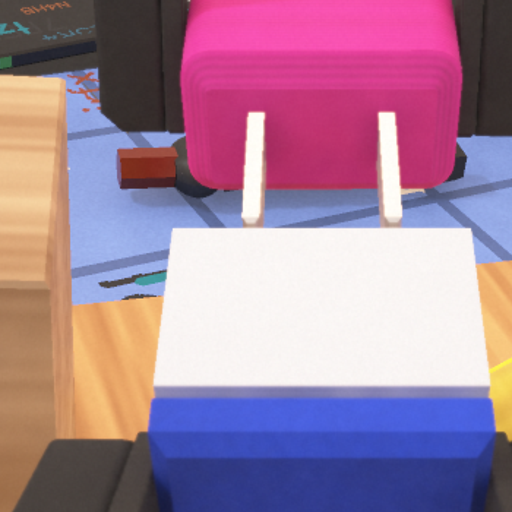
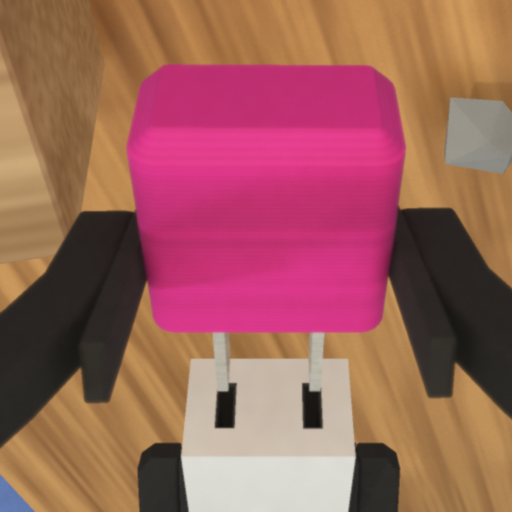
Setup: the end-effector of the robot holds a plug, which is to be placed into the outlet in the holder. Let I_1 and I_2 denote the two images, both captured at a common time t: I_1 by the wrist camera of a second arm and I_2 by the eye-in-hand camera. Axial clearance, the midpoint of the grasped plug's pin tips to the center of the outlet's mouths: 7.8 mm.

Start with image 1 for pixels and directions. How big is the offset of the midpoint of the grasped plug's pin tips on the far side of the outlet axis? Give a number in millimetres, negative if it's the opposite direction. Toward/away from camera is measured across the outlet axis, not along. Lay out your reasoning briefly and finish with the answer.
Image 1: tip at x=322, y=247, outlet at x=321, y=304
Image 2: tip at x=269, y=373, outlet at x=269, y=405
Let g be the gap along the axis, d the offset away from image 1's camera, and s the offset to the right in image 1
s ≈ 0.0 mm
In image 1 it looks 5.1 mm out along the axis: 0.66 g - 0.75 d = 5.1
In image 2 it looks 4.3 mm out along the axis: 0.54 g + 0.84 d - 0.01 s = 4.3
Solving: g = 7.8 mm, d = 0.1 mm
Final answer: 0.1
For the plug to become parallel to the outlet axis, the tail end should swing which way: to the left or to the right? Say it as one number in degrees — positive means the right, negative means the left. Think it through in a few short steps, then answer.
Tip at x=322, y=247
30 mm back along its center line: x=321, y=68
If it were straight, that would be at x=322, y=67
The difference has a component of 1.1 px to the left
At about 9.42 px/mm, that's 1.1 / 9.42 = 0.1 mm
Its tail end leans asin(0.1 / 30) = 0° that way
Final answer: 0
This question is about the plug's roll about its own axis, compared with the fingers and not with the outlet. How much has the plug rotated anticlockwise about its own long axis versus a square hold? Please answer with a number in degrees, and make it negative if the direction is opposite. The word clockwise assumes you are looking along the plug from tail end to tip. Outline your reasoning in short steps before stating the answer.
Across its tip, its midline runs from x=243, y=247 to x=400, y=247
Square in the fingers, that would run from x=243, y=246 to x=400, y=248
So it's rolled about 1° clockwise
Final answer: -1
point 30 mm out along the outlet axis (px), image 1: x=321, y=108
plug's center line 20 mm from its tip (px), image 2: x=268, y=279
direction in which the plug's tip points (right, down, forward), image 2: [-0.01, 0.75, 0.66]
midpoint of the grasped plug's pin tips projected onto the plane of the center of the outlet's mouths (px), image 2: x=269, y=404
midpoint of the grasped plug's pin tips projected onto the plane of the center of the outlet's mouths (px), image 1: x=322, y=304
